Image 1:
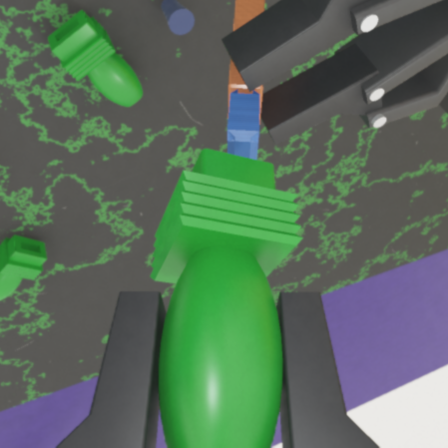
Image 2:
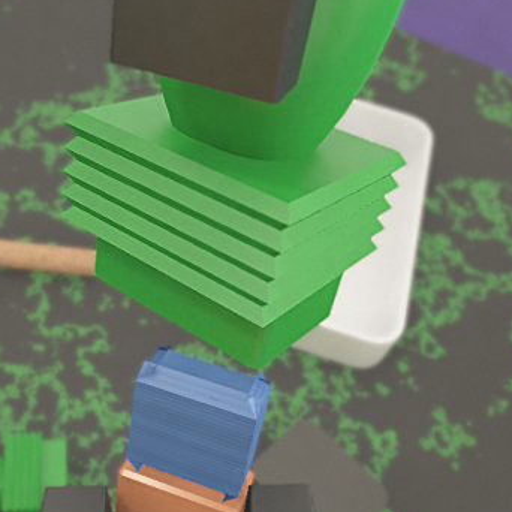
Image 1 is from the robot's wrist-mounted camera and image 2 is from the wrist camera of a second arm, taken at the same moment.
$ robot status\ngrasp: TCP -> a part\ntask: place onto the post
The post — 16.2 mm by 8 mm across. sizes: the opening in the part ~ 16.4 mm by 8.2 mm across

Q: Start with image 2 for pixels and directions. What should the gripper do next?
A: Swing the part's rear end 4° to the far side, pivoting on its leading end. Turn it 19° counterclockwise, as seen from its rear end. Move the part 1.2 mm right and 5.1 mm to the near side. Then slide it straight on.
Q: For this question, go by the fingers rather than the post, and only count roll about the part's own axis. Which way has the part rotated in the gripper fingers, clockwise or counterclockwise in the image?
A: Clockwise
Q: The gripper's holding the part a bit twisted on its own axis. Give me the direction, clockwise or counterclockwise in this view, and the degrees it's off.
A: Clockwise, 19°
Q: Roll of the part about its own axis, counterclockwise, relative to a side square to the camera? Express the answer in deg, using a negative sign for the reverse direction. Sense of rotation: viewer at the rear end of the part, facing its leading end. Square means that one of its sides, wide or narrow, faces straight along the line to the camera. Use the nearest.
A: -31
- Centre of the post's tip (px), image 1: (242, 156)
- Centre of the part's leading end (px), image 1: (221, 186)
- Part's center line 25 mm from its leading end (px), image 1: (220, 277)
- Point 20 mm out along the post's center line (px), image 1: (238, 222)
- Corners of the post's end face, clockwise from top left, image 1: (227, 136), (258, 137), (254, 175), (227, 173)
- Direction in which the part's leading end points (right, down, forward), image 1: [0.00, -0.79, 0.61]
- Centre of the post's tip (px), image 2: (207, 371)
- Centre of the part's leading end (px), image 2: (211, 294)
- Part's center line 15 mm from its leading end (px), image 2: (233, 187)
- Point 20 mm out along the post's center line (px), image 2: (234, 228)
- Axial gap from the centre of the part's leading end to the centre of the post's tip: 8.3 mm
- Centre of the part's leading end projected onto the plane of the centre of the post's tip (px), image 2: (202, 348)
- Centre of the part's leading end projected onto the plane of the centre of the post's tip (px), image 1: (224, 161)
